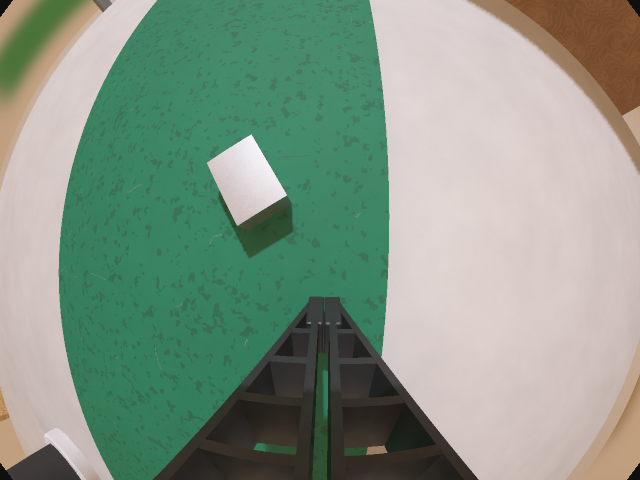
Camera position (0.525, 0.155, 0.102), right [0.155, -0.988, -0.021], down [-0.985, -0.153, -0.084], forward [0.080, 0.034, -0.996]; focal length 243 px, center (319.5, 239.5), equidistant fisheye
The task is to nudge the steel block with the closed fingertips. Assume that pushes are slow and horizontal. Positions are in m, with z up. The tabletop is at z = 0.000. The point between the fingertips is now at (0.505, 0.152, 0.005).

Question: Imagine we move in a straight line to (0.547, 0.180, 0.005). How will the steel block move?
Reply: It slides, and turns counterclockwise by about 15° (seen from above).
